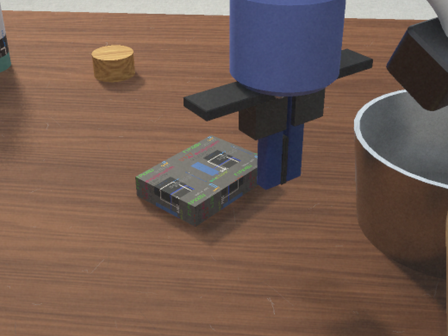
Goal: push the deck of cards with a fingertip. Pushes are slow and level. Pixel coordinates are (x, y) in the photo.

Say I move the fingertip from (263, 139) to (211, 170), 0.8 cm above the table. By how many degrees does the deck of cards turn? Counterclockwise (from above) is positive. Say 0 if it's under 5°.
0
